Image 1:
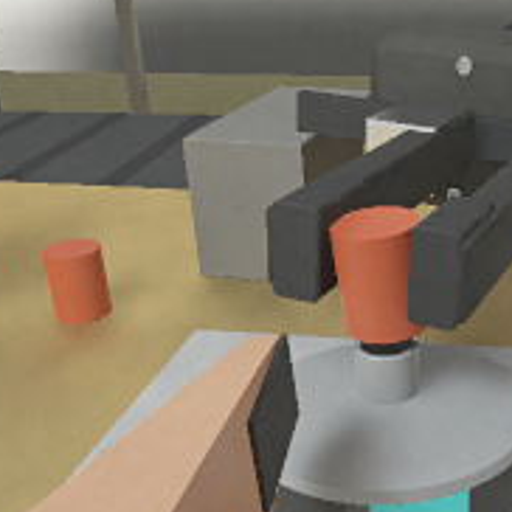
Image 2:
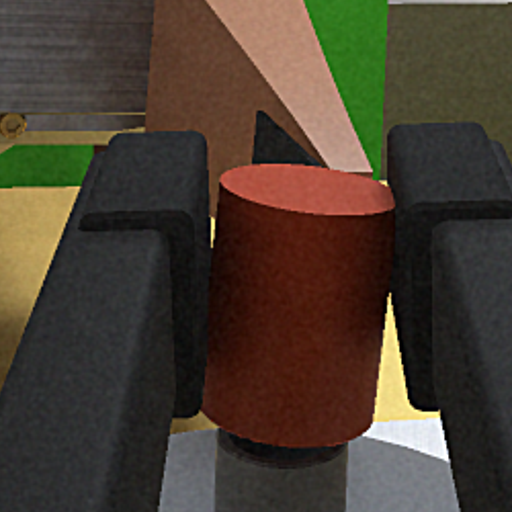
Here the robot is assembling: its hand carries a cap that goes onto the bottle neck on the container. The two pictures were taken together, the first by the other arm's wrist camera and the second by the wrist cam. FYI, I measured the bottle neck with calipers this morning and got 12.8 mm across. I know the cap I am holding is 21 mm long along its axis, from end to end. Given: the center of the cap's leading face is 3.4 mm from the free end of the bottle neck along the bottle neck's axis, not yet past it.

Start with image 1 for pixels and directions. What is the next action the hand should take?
Swing the cap's rear end 5° right, pivoting on its leading end. Move the cap 0.6 mm left and 1.7 mm to the near side. Then push it straight on.

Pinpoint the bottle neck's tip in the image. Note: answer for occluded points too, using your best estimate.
[386, 343]

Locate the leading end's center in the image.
[388, 324]

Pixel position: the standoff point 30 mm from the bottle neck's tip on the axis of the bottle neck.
[380, 197]

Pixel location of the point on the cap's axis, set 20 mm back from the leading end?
[375, 229]

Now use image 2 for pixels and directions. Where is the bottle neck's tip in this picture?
[282, 432]

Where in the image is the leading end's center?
[284, 408]

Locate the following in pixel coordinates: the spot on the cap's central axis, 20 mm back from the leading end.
[308, 202]

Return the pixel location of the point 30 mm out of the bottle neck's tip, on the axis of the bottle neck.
[293, 129]

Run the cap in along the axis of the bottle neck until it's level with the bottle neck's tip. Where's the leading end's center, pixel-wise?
[283, 442]

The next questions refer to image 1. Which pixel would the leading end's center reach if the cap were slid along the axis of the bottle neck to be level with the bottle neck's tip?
[389, 339]

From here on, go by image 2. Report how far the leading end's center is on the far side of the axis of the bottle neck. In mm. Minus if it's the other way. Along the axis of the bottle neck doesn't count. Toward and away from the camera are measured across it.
-1.8

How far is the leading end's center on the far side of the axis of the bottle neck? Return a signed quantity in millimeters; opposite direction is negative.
-1.8

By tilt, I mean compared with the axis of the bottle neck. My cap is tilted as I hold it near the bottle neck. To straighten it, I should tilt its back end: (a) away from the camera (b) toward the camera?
b
